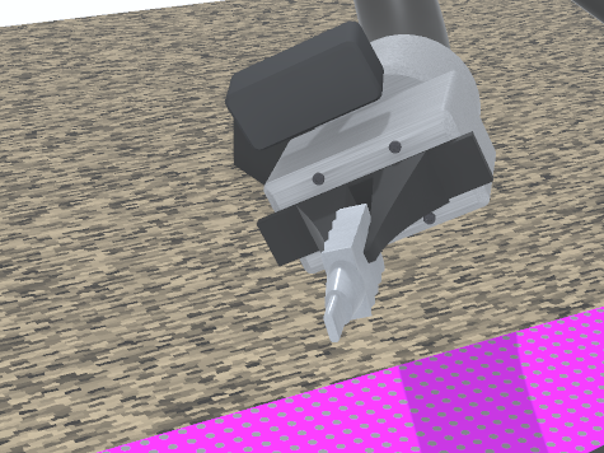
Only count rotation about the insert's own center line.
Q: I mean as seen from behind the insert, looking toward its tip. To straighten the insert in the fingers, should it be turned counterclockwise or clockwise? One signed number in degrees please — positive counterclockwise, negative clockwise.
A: -10.2
